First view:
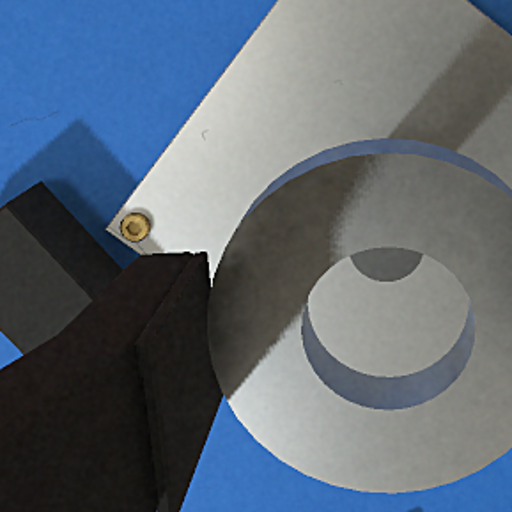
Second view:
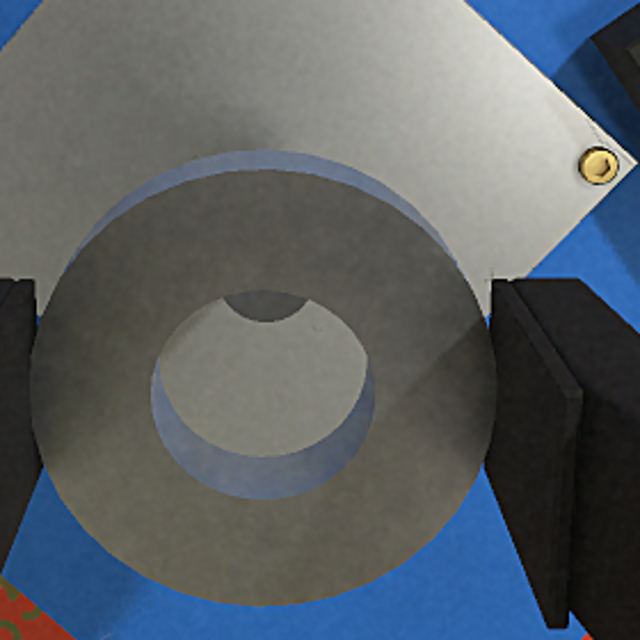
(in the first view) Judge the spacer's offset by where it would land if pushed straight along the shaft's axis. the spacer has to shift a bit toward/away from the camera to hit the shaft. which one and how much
away, 1 mm
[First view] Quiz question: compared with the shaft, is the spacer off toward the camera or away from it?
Toward it
